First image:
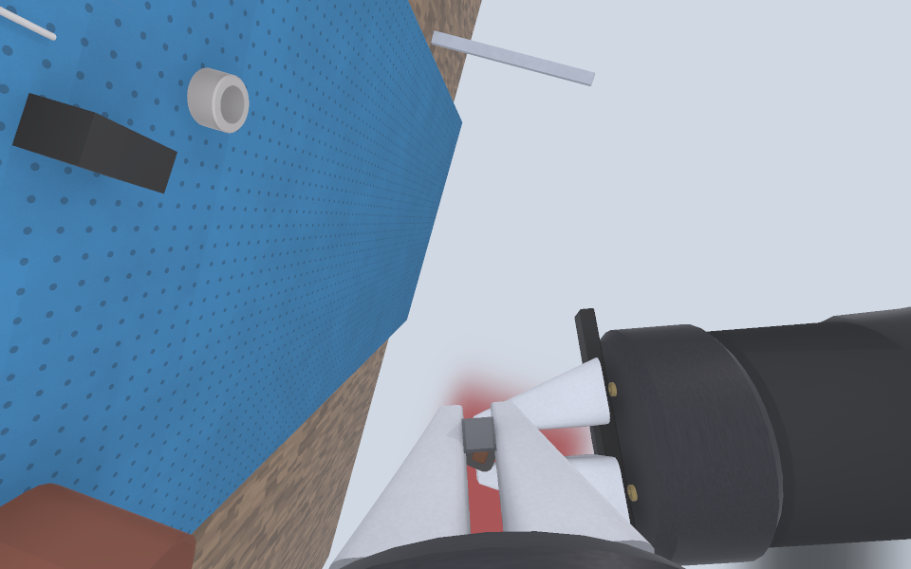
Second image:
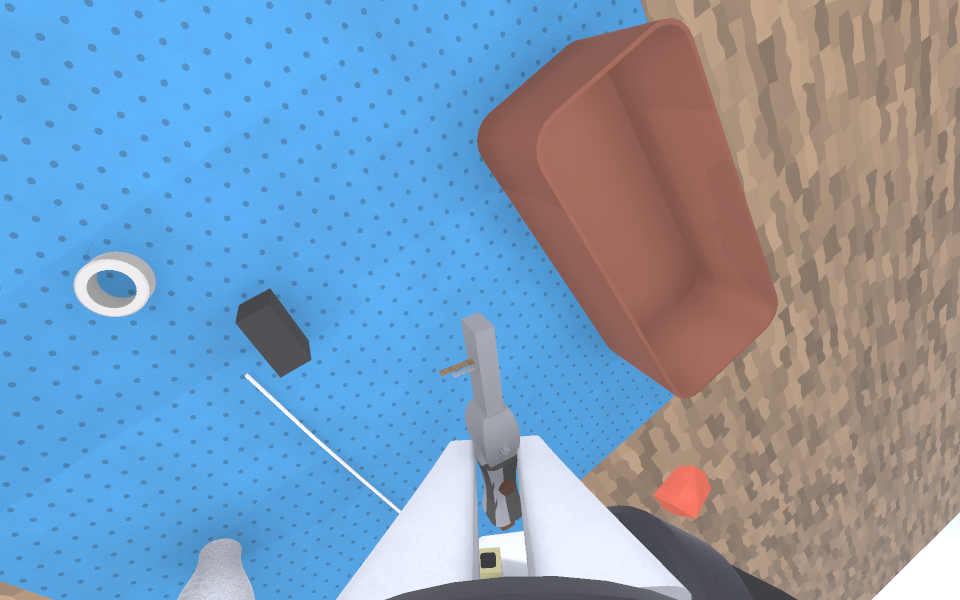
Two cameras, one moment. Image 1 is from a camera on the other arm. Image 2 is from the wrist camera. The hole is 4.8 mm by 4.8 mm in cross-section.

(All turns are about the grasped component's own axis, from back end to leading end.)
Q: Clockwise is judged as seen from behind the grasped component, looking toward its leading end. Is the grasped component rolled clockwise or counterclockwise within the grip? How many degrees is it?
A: 25 degrees counterclockwise
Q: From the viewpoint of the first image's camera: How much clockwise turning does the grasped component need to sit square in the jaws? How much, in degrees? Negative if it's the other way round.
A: -25
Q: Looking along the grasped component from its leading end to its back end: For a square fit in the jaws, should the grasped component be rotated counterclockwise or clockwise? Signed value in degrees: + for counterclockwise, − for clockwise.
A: 25
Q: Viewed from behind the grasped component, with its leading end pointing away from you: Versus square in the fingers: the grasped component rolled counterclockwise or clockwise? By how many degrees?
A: 25 degrees counterclockwise
